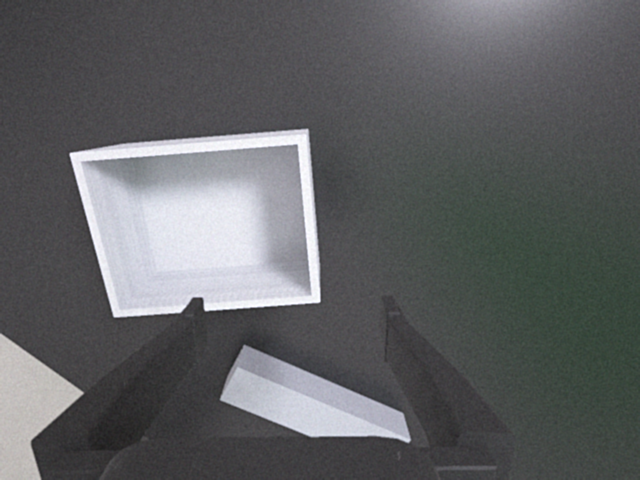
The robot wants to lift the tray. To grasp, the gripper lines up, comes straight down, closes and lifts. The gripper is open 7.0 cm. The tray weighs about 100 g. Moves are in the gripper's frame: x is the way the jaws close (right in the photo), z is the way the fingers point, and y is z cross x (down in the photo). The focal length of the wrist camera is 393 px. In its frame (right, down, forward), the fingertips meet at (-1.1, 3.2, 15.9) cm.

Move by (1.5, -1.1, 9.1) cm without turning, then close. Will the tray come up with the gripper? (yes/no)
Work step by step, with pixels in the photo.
Open fingertips: (267, 229) and (381, 228)
Their height above the table: 1.7 cm
Way in: clear.
The fingers overlap it by 4.0 cm from their tips.
Width at the pads: 0.4 cm
Once gripped, the pads press on it head-on.
Weight: about 100 g
Center of mass: (218, 215), 5.6 cm horizontally from the middle of where it's gripped
The pads can hold that.
Answer: yes

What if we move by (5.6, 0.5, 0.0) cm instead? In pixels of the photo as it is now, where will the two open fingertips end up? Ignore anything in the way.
(344, 330) and (515, 328)

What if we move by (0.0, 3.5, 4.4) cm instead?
(234, 336) and (364, 335)
